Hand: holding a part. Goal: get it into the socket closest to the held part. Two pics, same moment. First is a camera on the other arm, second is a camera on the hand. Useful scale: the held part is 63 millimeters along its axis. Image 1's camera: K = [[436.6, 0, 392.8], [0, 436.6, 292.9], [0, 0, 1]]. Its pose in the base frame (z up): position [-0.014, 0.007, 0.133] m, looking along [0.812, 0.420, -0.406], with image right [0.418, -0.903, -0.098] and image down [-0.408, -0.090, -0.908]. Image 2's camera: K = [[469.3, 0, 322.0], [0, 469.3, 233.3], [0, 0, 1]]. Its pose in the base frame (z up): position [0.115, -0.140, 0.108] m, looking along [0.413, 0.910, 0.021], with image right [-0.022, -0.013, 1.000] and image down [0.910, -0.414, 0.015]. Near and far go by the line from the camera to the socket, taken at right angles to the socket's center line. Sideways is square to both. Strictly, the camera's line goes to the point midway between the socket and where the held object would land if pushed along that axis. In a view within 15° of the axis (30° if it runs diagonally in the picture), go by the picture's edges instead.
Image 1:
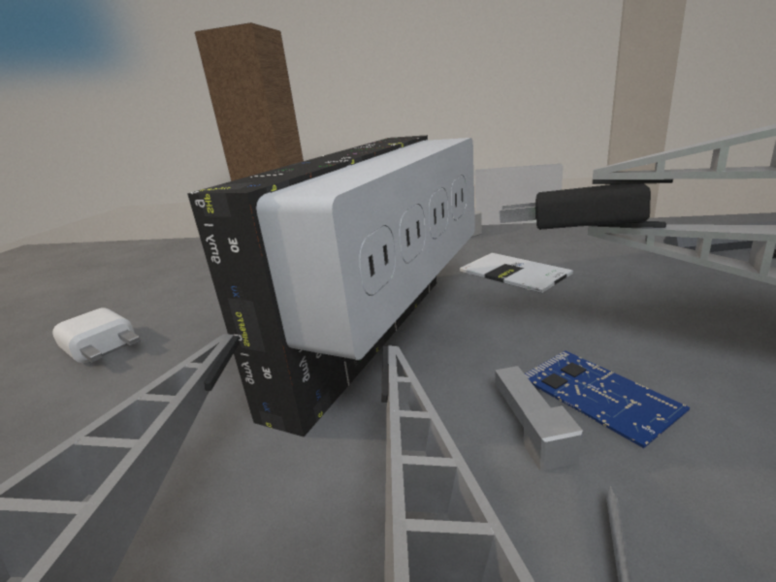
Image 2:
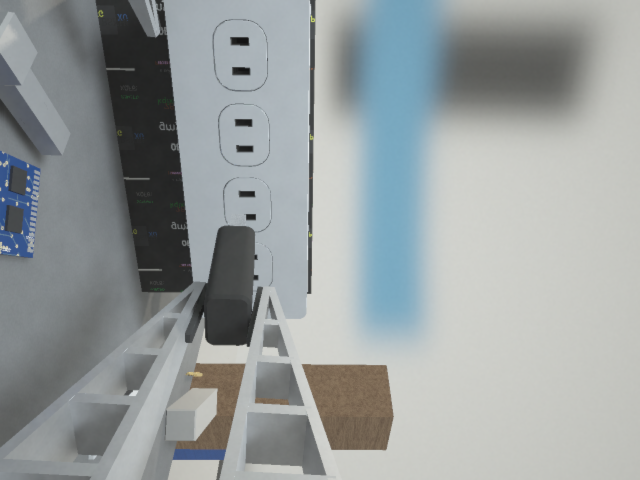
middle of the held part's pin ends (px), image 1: (500, 214)
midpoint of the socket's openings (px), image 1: (439, 213)
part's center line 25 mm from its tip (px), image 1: (554, 209)
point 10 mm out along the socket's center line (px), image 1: (457, 213)
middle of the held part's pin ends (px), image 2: (238, 227)
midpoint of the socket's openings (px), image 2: (247, 205)
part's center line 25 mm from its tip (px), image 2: (235, 258)
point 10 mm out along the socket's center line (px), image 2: (244, 213)
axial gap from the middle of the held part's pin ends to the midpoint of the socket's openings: 0.033 m
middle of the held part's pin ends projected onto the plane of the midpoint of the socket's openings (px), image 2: (248, 201)
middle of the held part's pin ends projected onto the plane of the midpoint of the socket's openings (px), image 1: (437, 213)
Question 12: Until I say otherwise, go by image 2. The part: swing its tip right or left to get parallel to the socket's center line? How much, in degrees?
7 deg right
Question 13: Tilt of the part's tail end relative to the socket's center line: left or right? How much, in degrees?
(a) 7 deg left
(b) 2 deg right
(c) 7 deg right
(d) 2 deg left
c
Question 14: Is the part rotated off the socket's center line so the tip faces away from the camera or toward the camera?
toward
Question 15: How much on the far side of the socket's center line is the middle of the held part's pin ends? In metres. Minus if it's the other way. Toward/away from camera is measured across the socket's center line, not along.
-0.003
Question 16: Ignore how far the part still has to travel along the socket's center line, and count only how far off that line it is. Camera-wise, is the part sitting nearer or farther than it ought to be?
nearer
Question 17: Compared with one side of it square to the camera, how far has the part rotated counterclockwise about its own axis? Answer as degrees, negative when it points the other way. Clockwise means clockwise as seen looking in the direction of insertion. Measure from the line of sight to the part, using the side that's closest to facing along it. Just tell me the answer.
5
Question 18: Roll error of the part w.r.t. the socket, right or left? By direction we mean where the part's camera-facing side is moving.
right
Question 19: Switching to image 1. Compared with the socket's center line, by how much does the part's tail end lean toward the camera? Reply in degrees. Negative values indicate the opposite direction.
-5
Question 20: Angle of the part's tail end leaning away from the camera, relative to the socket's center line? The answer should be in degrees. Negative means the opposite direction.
5
